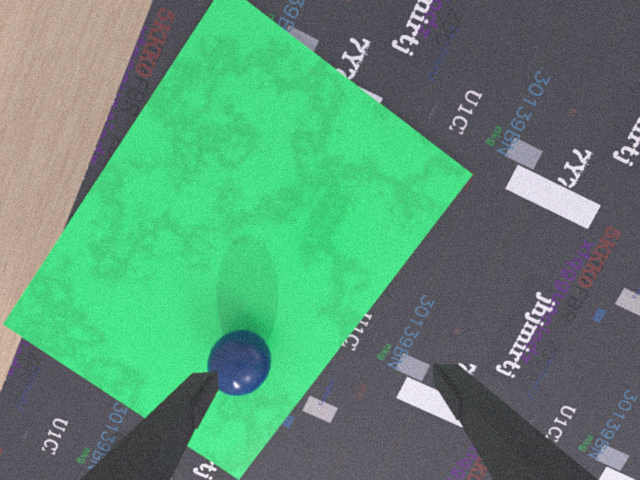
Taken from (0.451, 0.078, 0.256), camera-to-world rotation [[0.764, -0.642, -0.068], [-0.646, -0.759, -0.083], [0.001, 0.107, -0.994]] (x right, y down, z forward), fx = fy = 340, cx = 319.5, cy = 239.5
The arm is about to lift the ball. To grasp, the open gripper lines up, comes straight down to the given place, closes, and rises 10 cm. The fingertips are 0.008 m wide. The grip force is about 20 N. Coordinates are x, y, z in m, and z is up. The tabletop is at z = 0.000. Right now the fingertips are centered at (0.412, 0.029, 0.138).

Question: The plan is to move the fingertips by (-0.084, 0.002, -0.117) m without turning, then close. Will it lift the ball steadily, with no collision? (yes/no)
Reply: yes
